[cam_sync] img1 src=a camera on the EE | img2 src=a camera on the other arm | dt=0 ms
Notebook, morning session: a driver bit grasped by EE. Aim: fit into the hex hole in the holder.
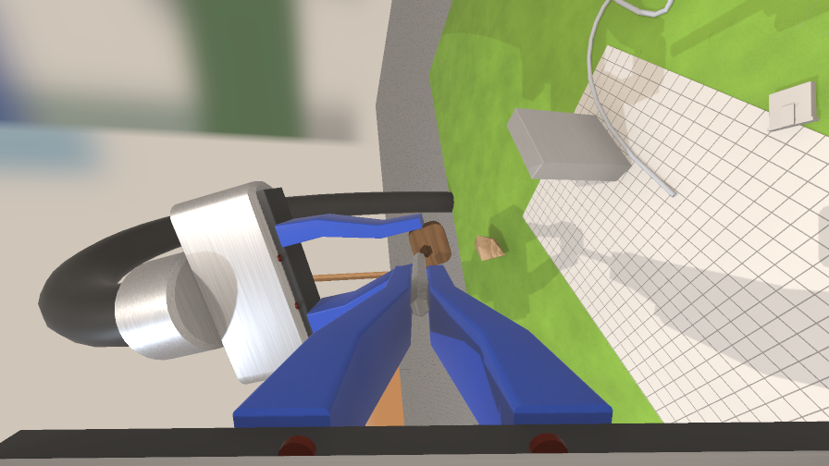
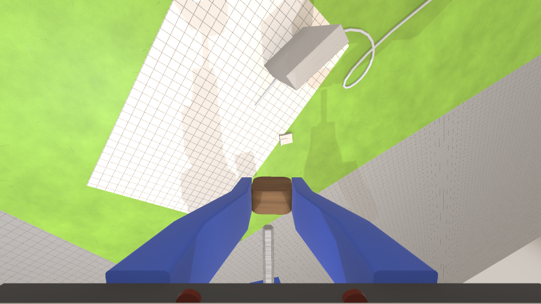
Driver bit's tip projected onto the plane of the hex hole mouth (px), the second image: x=267, y=211
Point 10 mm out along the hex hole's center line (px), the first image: x=427, y=254
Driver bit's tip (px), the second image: x=268, y=227
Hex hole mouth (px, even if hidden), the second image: x=268, y=207
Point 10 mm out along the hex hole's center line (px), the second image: x=268, y=220
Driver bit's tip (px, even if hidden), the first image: x=419, y=258
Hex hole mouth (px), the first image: x=426, y=251
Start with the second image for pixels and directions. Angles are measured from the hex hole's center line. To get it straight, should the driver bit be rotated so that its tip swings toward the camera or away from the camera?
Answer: Toward the camera
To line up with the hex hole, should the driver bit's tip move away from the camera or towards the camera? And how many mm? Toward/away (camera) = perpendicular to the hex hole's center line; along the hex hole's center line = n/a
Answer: Away, 5.3 mm
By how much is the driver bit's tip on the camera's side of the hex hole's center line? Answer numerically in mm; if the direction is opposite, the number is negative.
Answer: 5.3
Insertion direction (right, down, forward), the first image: [-0.04, -0.17, 0.98]
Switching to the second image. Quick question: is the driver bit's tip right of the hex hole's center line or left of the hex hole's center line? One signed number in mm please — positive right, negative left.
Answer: -0.3
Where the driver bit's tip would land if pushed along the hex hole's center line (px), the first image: x=418, y=253
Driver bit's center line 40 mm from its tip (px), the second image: x=268, y=277
